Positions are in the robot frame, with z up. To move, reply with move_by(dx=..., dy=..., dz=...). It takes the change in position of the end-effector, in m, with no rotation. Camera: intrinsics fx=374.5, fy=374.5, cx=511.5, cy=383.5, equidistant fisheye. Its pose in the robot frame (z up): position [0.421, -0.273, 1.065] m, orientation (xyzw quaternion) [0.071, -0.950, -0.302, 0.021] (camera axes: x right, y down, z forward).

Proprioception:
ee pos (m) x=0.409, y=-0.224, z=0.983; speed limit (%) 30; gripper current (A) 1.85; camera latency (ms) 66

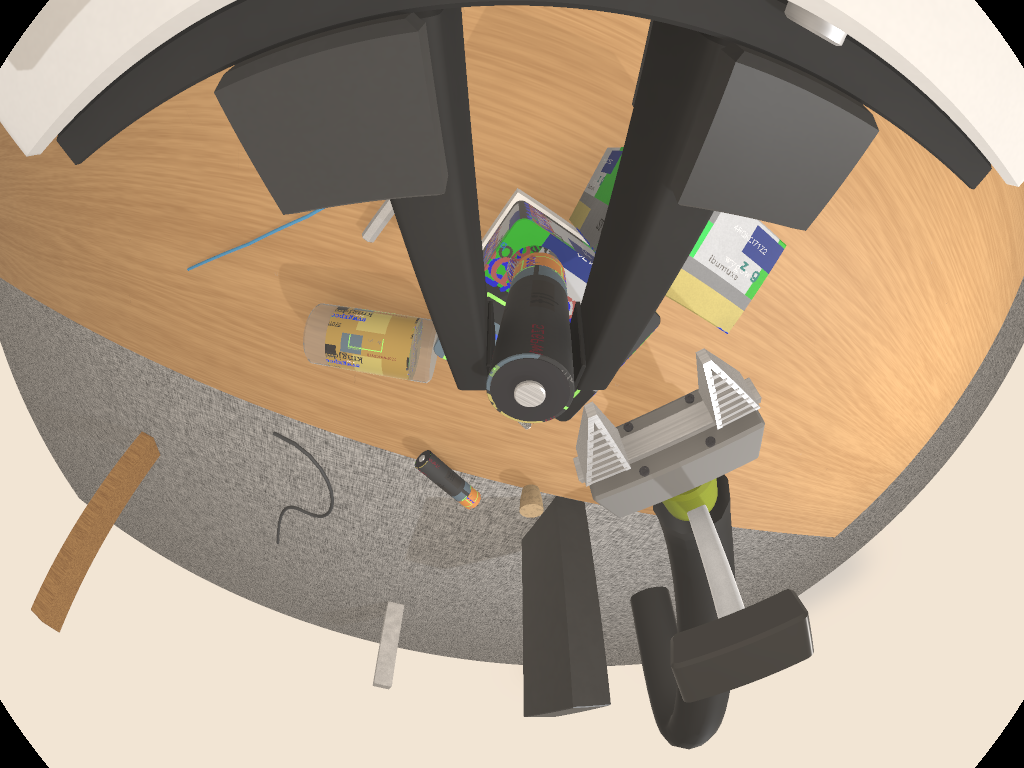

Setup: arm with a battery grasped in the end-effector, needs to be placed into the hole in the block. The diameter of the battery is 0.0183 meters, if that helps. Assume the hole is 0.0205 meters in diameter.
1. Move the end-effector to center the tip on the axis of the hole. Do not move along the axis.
move_by(dx=0.001, dy=0.001, dz=0.000)

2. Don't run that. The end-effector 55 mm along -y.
move_by(dx=0.000, dy=-0.055, dz=0.000)

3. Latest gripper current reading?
1.85 A
